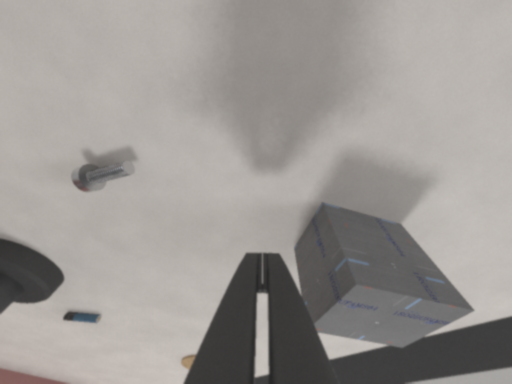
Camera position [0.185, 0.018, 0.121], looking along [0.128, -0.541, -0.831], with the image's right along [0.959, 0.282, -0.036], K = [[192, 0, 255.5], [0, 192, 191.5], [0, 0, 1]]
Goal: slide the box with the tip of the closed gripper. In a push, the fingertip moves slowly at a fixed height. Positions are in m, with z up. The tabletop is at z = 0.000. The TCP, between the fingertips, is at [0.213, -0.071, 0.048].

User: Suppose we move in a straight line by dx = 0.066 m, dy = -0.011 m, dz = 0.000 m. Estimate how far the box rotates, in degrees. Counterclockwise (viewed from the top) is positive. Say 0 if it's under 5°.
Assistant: 0

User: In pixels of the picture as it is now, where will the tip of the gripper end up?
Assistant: [353, 285]

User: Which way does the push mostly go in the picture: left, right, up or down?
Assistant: right

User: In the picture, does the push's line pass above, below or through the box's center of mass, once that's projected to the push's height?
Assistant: Through it
